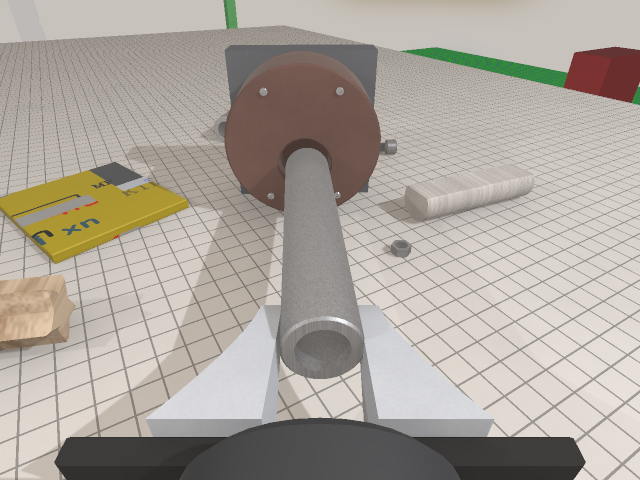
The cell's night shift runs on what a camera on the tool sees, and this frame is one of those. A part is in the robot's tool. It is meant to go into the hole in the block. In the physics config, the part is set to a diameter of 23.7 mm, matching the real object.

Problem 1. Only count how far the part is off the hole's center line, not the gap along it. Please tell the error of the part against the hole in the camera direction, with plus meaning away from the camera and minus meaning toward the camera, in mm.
-1.1 mm
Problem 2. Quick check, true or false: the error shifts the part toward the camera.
True
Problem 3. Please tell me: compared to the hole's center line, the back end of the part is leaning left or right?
Right
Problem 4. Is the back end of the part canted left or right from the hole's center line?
Right
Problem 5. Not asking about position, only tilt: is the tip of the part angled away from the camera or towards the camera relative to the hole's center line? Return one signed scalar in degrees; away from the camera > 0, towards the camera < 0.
2.2
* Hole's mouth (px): [304, 164]
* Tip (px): [307, 168]
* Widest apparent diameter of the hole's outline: 51 px
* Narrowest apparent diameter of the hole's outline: 48 px
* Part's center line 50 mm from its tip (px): [310, 209]
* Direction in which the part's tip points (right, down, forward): [-0.06, -0.51, 0.86]
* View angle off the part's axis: 21.3°
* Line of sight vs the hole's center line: 22.9°
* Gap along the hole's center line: 7.8 mm
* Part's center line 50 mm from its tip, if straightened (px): [307, 213]
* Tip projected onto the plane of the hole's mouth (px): [307, 163]
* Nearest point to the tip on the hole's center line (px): [304, 170]
